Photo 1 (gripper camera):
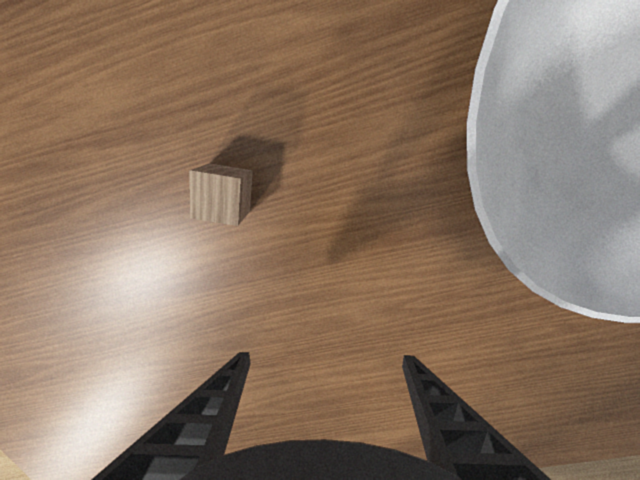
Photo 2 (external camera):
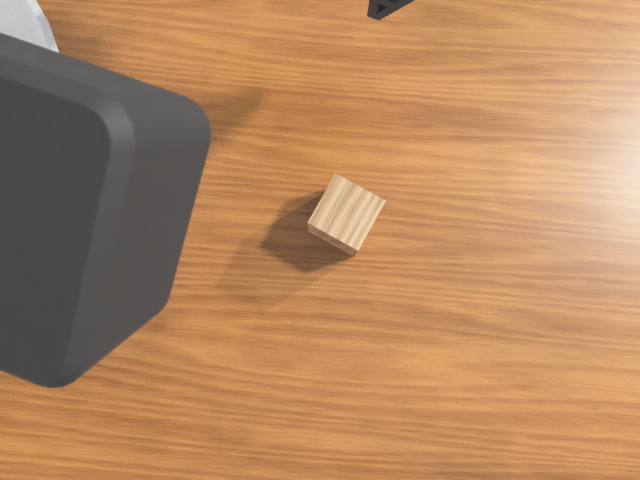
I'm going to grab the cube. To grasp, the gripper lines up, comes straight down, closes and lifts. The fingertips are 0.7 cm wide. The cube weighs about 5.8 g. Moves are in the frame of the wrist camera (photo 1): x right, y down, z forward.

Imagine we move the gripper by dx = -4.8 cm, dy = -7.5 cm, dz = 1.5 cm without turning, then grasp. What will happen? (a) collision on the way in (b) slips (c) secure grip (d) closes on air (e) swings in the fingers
c
